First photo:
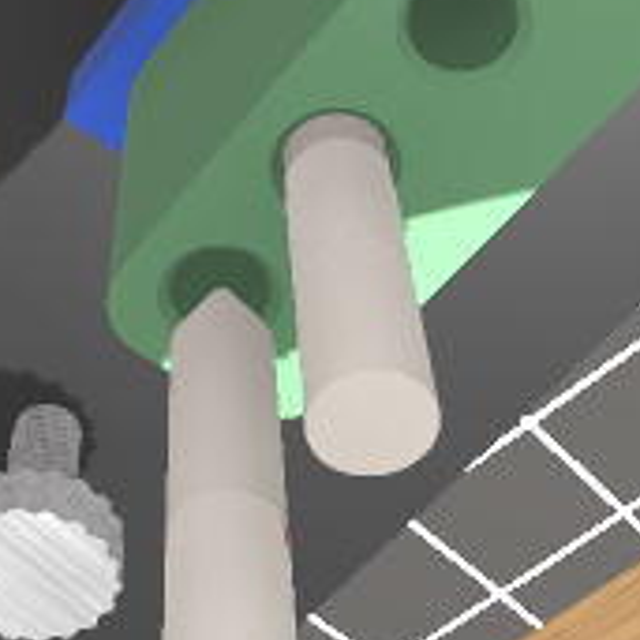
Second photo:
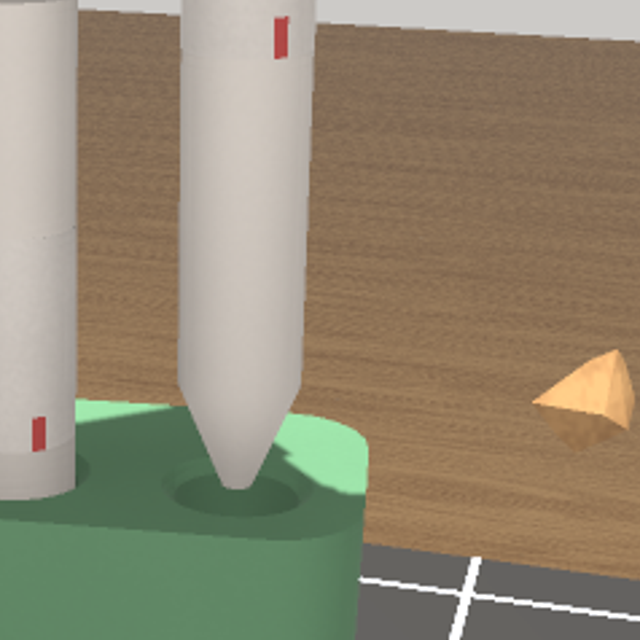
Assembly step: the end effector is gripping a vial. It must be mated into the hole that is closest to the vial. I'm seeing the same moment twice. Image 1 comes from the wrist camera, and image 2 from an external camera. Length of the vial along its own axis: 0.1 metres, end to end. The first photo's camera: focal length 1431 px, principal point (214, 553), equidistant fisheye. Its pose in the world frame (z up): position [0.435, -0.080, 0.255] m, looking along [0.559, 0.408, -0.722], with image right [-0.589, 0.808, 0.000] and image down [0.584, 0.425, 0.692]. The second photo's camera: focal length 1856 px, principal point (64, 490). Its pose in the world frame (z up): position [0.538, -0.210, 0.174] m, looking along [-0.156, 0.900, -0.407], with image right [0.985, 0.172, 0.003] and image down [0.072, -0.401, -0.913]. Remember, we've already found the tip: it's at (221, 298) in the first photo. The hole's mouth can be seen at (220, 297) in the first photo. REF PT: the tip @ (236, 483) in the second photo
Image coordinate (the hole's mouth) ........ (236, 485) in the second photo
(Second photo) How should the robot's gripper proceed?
It's lined up and straight, so push it straight in.
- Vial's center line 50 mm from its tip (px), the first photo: (227, 538)
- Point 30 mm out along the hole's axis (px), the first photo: (220, 431)
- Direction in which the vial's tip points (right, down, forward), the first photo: [-0.01, -0.68, 0.73]
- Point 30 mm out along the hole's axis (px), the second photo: (248, 233)
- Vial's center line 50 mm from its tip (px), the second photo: (247, 45)
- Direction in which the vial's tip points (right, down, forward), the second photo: [0.02, 0.91, 0.40]
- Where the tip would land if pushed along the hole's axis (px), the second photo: (236, 484)
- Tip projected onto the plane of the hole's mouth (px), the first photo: (221, 297)
